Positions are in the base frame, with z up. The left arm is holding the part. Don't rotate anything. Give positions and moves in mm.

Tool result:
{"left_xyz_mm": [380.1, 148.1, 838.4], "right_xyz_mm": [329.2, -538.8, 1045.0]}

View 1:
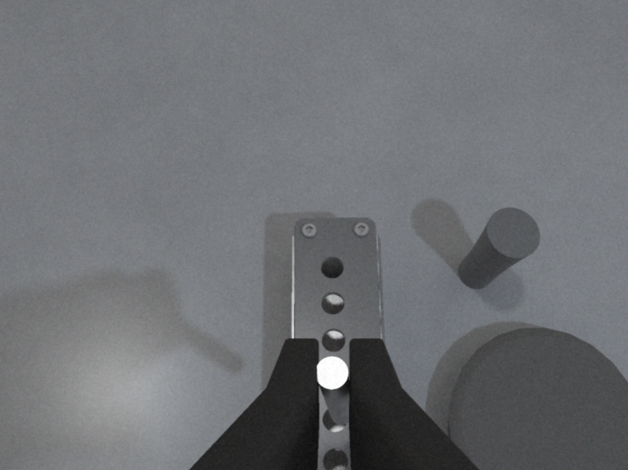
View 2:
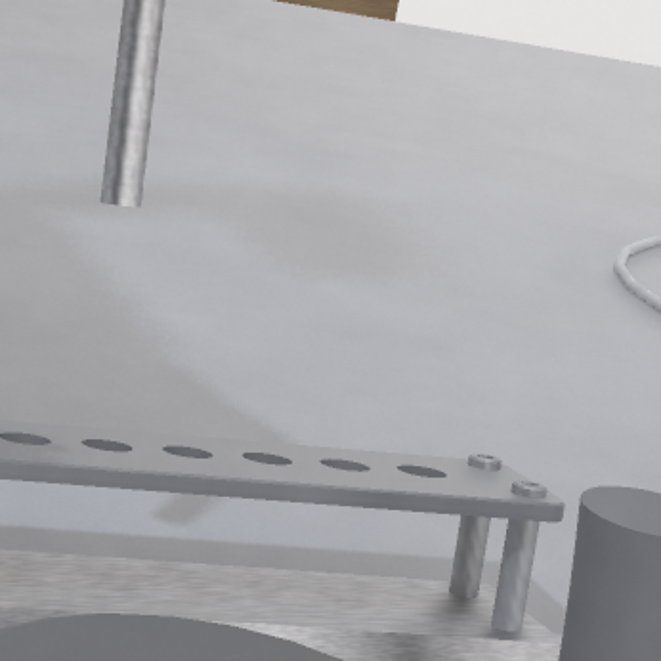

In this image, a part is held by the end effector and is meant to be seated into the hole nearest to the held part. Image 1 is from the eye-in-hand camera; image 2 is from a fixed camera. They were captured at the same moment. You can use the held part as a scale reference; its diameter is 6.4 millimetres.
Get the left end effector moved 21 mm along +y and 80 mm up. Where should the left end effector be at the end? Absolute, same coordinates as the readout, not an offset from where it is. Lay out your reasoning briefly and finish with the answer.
Now at [380.1, 148.1, 838.4]
Move by [0.0, 21.0, 80.0]
x: 380.1 + 0.0 = 380.1
y: 148.1 + 21.0 = 169.1
z: 838.4 + 80.0 = 918.4
Answer: [380.1, 169.1, 918.4]
